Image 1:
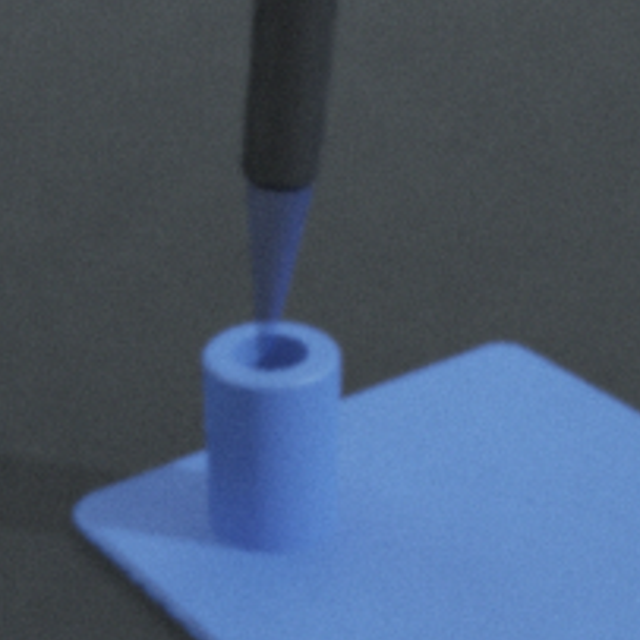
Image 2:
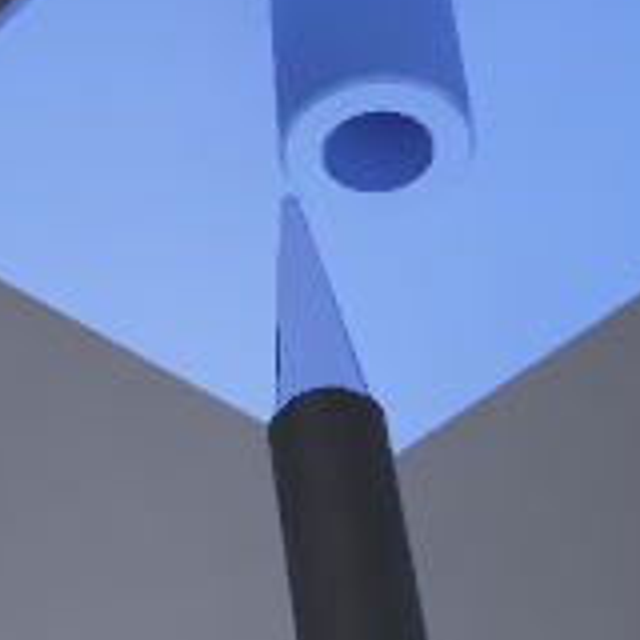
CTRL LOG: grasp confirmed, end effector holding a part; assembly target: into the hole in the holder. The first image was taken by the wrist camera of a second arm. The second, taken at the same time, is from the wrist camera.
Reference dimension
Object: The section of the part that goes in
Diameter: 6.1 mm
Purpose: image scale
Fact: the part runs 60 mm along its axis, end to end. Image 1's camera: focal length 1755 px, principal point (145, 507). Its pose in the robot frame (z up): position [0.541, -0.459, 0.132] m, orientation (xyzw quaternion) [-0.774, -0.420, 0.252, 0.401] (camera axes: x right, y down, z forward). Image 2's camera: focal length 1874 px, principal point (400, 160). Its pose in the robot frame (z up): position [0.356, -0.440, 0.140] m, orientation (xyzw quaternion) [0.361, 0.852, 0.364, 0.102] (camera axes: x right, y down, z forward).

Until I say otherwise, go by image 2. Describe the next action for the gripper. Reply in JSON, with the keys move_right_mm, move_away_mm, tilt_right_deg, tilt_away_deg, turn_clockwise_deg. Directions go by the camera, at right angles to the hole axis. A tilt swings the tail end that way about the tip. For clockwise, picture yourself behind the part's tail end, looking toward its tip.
{"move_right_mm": 6.3, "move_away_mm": -0.2, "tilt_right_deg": -4, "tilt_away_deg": -5, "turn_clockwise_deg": 0}
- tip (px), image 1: (264, 351)
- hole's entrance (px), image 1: (270, 352)
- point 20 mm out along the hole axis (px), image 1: (267, 163)
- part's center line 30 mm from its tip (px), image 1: (292, 38)
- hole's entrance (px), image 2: (378, 152)
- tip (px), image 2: (289, 199)
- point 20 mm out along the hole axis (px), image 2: (404, 380)
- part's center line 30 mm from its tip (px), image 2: (356, 603)
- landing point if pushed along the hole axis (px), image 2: (286, 163)
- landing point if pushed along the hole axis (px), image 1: (264, 383)
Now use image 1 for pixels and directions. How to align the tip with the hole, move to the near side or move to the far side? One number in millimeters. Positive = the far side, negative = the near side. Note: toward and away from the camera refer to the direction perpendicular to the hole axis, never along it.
6.2
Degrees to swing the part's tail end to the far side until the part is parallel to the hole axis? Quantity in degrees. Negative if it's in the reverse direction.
-3
